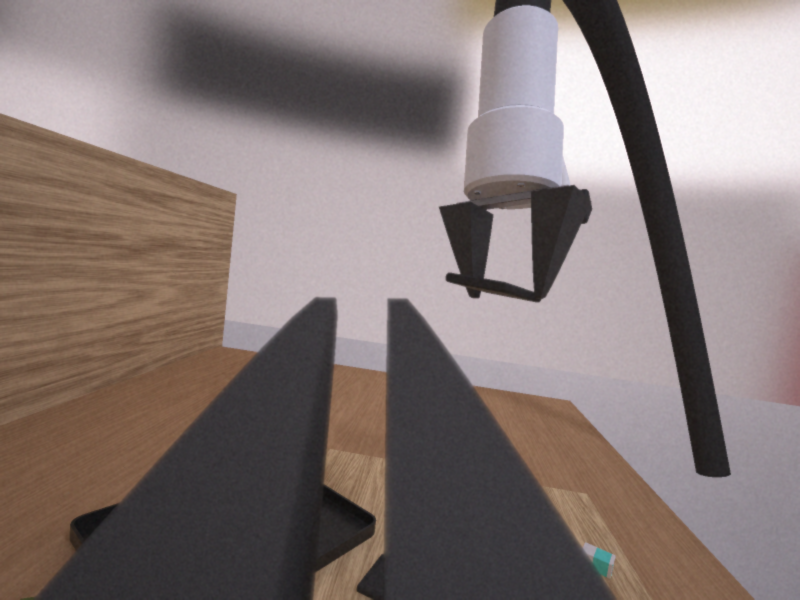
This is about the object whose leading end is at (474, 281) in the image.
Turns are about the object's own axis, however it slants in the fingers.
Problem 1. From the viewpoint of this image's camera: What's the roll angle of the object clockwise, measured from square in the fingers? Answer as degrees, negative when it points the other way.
+10.3
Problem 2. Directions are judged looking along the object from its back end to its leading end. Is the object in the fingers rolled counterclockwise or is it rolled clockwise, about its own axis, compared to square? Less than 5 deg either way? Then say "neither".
Counterclockwise
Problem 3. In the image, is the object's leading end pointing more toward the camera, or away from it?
Toward
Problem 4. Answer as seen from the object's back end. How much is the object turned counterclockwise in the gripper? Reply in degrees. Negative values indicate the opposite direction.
+10.3
